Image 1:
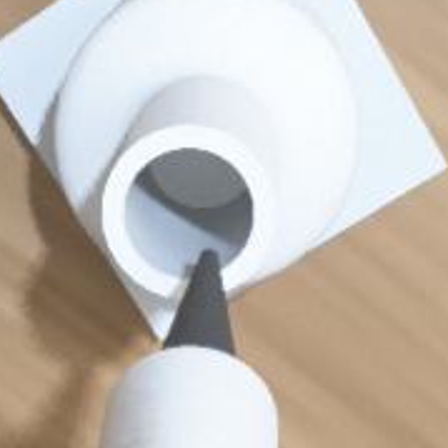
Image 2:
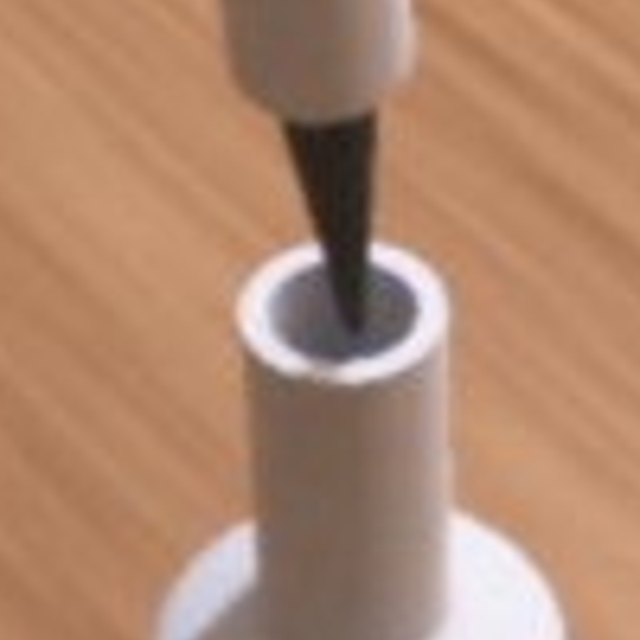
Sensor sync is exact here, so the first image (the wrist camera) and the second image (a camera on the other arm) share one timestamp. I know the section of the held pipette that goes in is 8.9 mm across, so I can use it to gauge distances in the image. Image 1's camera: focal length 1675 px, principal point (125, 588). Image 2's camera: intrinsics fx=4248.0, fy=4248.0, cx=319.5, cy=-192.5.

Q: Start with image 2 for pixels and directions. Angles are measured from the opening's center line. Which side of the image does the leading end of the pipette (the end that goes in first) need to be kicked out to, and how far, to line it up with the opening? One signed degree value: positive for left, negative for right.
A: 3°

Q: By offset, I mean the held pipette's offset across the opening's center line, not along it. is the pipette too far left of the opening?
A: no

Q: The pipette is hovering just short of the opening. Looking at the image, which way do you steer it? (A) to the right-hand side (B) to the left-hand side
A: B

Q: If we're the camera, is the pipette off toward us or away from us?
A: toward us

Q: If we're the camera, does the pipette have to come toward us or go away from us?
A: away from us

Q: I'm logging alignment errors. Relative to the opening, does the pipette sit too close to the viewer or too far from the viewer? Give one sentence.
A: It sits too close to the viewer.

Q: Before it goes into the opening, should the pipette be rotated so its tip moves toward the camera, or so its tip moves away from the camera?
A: It should be rotated so its tip moves toward the camera.
